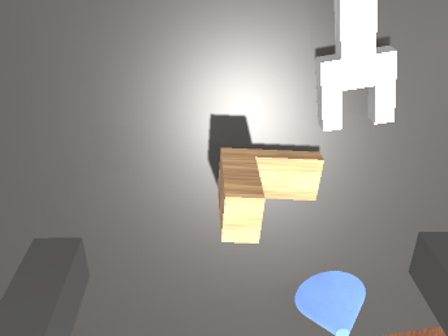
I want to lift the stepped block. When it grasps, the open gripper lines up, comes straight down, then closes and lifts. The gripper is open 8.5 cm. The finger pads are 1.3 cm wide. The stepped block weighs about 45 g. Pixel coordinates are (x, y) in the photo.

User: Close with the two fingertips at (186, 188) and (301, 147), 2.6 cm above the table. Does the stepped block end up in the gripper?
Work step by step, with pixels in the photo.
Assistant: Way in: clear.
The fingers overlap it by 3.6 cm from their tips.
Width at the pads: 2.7 cm
Once gripped, the pads press on it about 15° from head-on.
Weight: about 45 g
Center of mass: (252, 187), 1.9 cm horizontally from the middle of where it's gripped
The pads can hold that.
Answer: Yes.
